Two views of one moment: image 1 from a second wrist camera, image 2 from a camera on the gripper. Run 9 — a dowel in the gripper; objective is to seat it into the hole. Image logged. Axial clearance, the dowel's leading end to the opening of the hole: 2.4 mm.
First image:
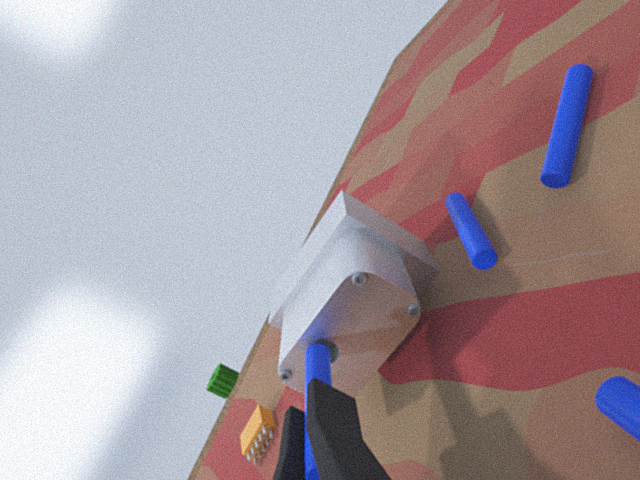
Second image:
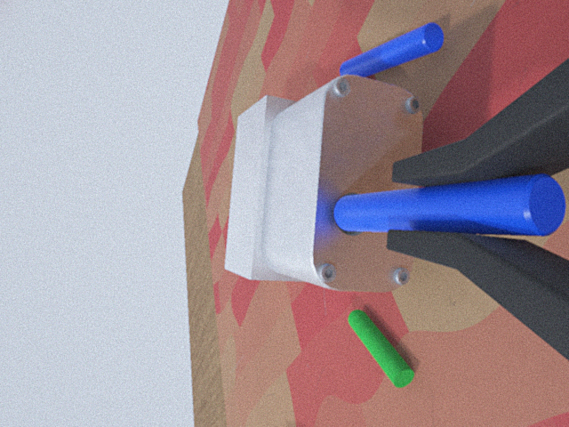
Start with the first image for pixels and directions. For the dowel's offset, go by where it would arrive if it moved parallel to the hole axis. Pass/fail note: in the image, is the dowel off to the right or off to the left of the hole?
Off to the left
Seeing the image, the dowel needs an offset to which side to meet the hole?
The right
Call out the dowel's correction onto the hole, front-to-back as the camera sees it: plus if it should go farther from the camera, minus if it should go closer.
+1.7 mm
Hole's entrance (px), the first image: (323, 353)
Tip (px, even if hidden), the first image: (317, 353)
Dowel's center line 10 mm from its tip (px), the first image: (318, 368)
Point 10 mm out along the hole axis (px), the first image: (324, 367)
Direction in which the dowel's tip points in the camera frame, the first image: [-0.03, -0.39, 0.92]
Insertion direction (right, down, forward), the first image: [-0.01, -0.39, 0.92]
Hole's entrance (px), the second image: (353, 214)
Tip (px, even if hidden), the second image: (348, 213)
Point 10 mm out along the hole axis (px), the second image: (371, 213)
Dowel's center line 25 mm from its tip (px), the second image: (403, 211)
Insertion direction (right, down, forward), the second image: [-0.39, 0.01, 0.92]
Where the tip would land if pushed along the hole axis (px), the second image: (344, 213)
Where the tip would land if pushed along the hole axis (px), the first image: (317, 349)
